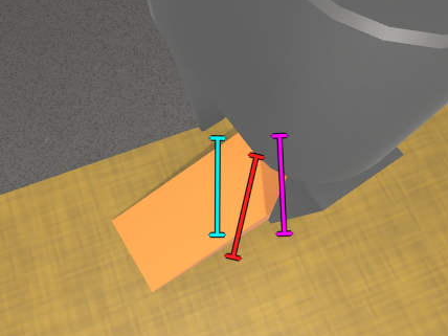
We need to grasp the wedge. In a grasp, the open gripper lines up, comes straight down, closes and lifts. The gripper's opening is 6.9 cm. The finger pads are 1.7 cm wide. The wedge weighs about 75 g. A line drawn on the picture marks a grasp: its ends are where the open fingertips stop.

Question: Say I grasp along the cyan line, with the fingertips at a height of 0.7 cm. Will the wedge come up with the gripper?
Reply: No.
